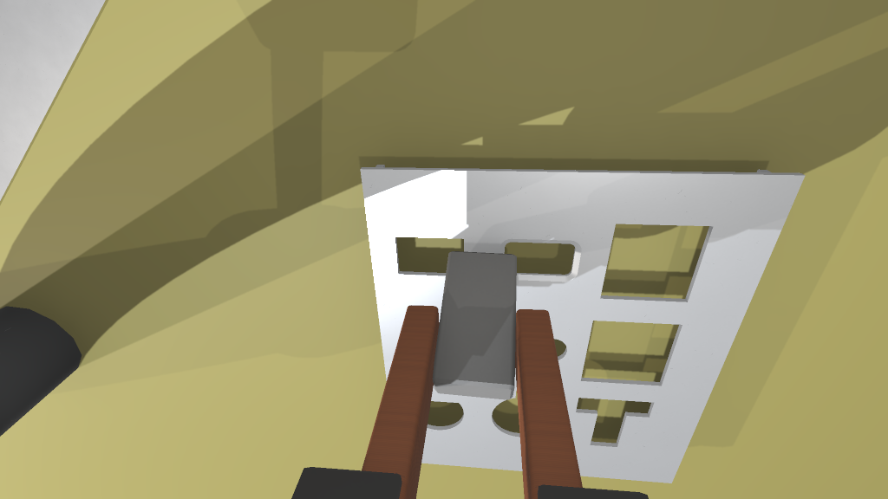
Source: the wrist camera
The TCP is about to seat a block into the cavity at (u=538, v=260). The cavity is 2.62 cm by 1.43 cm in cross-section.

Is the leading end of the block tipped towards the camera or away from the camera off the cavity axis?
Towards
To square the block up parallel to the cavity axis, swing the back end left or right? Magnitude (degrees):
Right, 5°
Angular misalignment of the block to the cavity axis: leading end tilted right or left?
Right
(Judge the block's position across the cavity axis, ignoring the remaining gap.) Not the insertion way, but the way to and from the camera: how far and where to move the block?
4.7 mm farther from the camera
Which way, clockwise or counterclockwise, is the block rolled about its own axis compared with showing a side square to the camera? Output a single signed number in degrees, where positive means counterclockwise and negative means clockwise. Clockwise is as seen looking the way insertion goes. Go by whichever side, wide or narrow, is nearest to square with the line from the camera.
2
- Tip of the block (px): [482, 261]
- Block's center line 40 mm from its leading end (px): [474, 364]
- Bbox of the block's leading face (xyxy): [451, 251, 514, 270]
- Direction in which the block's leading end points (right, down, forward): [0.12, -0.81, 0.57]
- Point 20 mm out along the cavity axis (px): [544, 291]
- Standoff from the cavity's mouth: 4.8 mm
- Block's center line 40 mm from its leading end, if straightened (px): [480, 332]
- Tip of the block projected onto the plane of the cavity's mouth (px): [482, 254]
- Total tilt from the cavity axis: 25°
